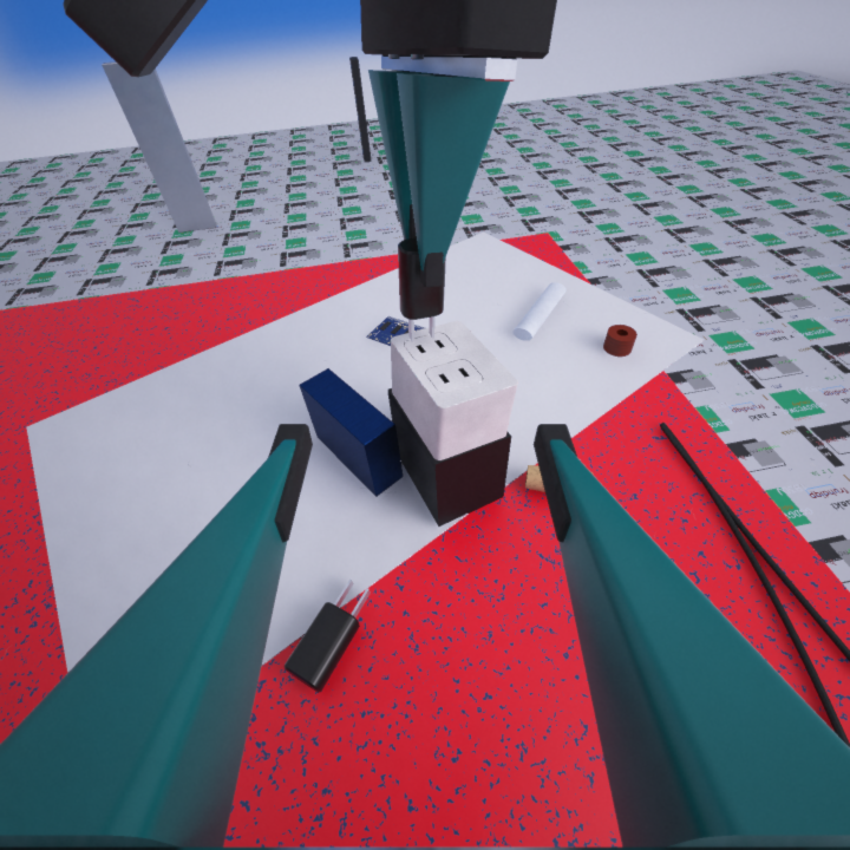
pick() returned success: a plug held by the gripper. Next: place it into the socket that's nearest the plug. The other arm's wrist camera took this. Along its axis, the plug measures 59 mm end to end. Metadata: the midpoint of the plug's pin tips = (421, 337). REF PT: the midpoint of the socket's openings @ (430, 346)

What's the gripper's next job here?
Twist the plug 8 deg counterclockwise, as seen from its back end. Shift the plug 5.5 mm right and 2.1 mm toward the camera. Then guide it straight in.
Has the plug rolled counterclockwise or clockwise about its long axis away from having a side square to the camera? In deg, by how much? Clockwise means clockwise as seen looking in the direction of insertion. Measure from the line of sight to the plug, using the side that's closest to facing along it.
counterclockwise, 18 deg
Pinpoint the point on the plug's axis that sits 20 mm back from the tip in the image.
(421, 308)
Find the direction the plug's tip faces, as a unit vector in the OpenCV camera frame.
[-0.01, 0.71, 0.70]
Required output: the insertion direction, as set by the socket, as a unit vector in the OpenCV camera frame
[-0.02, 0.72, 0.70]
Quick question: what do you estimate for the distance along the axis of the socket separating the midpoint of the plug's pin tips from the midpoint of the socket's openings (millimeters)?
4.8 mm
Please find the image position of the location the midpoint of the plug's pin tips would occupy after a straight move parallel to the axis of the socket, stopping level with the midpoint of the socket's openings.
(421, 344)
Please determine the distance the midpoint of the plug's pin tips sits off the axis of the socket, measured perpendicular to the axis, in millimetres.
5.9 mm
